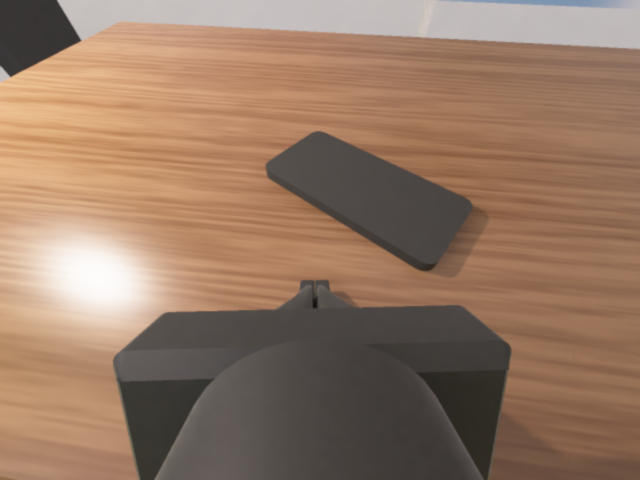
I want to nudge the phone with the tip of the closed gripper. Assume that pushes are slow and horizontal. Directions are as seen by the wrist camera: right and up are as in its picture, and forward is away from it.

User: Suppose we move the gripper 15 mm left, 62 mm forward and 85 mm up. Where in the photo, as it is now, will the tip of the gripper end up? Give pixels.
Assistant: (298, 175)

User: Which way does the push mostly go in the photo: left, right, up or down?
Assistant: up

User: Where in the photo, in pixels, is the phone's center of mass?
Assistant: (361, 187)

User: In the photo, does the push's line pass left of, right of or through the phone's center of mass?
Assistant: Left of it

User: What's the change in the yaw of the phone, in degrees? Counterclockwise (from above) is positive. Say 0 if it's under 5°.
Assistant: -15
